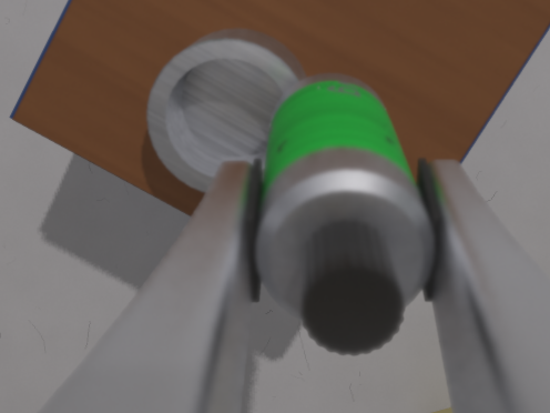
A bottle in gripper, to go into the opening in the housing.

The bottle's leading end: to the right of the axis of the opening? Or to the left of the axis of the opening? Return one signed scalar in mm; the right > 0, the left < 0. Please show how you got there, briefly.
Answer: Leading end at (329, 127), opening at (227, 119)
Gap along the axis ≈ 2.6 mm
Pushed straight in, it lands at (329, 124)
Its miss has a component of 99.3 px to the right
Scale that way ≈ 4.45 px/mm
Offset = 99.3 / 4.45 = 22.3 mm
Final answer: +22.3
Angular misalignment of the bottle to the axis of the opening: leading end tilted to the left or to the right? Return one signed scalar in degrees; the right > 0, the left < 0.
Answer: -4
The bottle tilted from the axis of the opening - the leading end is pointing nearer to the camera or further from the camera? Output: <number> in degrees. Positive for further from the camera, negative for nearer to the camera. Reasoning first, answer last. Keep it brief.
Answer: Leading end at (329, 127)
50 mm back along its center line: (344, 243)
If it were straight, that would be at (331, 215)
The difference has a component of 25.2 px further from the camera
At about 6.36 px/mm, that's 25.2 / 6.36 = 4.0 mm
Its back end leans asin(4.0 / 50) = 5° that way, so its leading end points nearer to the camera
Final answer: -5
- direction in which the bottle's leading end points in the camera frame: [-0.02, -0.28, 0.96]
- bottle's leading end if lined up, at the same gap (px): (225, 122)
